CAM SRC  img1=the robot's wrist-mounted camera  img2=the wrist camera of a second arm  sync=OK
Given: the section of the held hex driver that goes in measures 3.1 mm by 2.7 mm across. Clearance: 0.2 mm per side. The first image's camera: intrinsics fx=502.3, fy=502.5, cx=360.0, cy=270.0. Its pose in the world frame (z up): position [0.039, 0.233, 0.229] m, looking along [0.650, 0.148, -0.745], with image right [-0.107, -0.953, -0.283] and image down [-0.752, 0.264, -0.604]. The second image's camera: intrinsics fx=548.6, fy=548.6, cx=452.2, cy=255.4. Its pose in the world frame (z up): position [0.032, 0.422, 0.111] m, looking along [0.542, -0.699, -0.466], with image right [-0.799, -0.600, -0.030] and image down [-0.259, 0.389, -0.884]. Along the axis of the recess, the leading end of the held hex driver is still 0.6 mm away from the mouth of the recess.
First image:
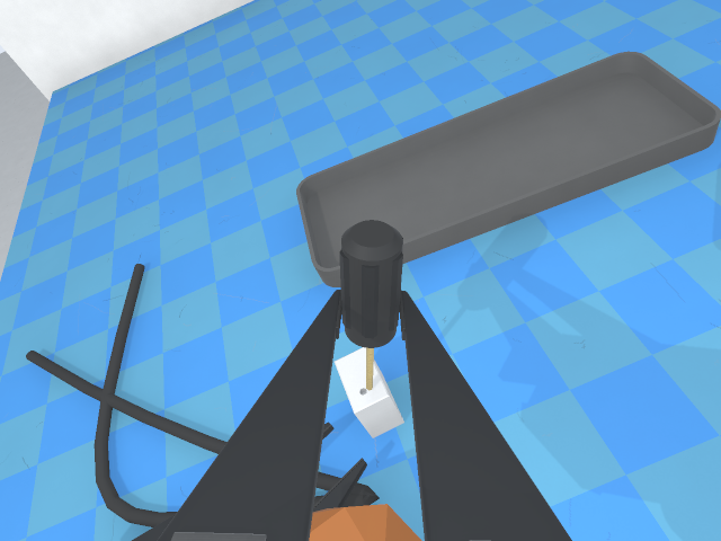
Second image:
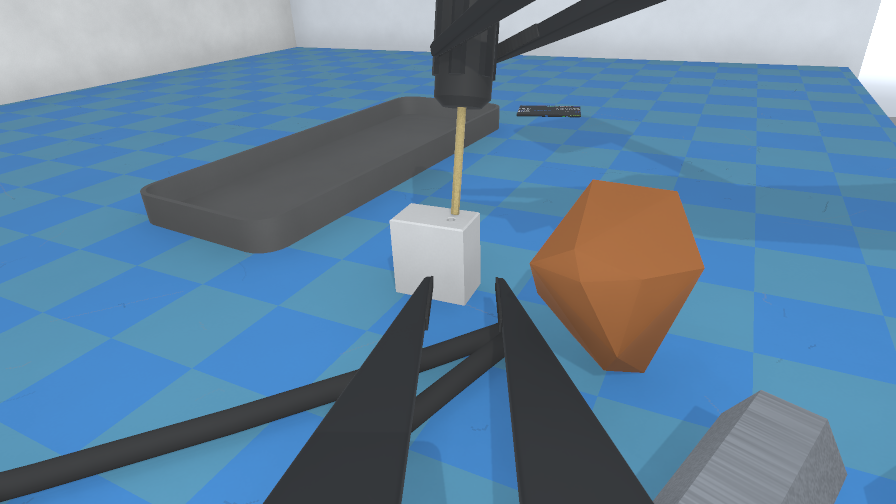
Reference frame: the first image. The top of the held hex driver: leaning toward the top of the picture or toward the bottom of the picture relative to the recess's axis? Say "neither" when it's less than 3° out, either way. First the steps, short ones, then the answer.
Leading end at (369, 387)
50 mm back along its center line: (370, 311)
If it were straight, that would be at (332, 329)
The difference has a component of 15.5 px toward the top of the picture
At about 2.27 px/mm, that's 15.5 / 2.27 = 6.8 mm
Its top leans asin(6.8 / 50) = 8° that way, so its leading end points toward the bottom of the picture
Final answer: up
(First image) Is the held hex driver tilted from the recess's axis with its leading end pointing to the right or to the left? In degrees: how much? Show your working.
Leading end at (369, 387)
50 mm back along its center line: (370, 311)
If it were straight, that would be at (332, 329)
The difference has a component of 36.4 px to the right
At about 2.62 px/mm, that's 36.4 / 2.62 = 13.9 mm
Its top leans asin(13.9 / 50) = 16° that way, so its leading end points to the left
Final answer: 16° left
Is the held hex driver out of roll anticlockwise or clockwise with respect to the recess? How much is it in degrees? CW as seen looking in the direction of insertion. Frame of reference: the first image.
Unclear from this view: probably between 21° clockwise and 15° anticlockwise. A closer look or another angle would help.
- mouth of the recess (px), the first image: (363, 391)
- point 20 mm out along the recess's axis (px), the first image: (349, 370)
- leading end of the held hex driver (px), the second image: (455, 214)
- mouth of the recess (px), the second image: (451, 219)
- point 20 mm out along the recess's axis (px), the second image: (449, 165)
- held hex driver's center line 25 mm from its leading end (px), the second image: (459, 144)
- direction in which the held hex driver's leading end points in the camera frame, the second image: [-0.06, 0.98, 0.18]
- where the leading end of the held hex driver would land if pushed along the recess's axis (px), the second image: (455, 215)
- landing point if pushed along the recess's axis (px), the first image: (369, 388)
